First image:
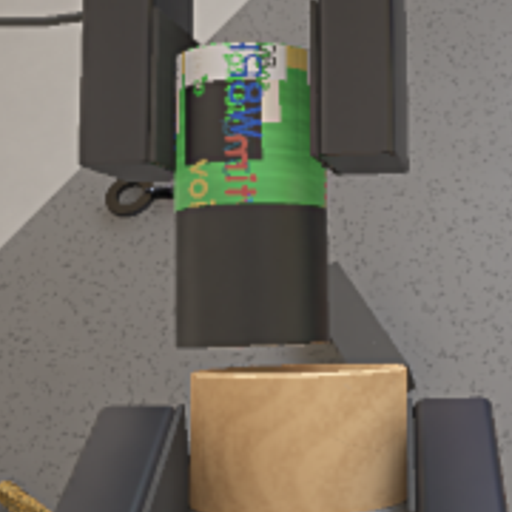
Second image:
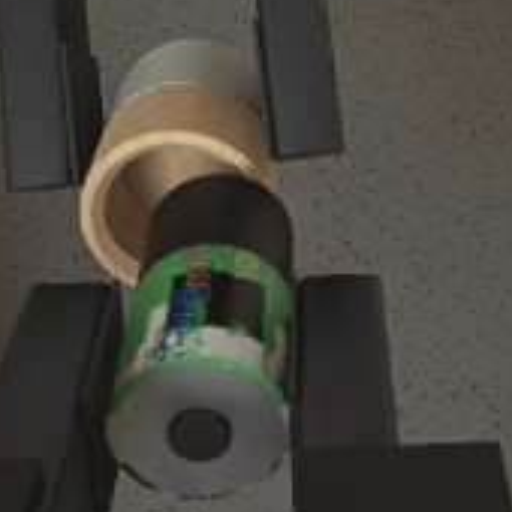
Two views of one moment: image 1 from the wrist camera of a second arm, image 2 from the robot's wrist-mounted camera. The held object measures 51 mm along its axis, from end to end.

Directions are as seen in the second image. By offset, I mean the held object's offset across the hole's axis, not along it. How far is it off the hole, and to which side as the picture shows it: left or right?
8 mm to the right
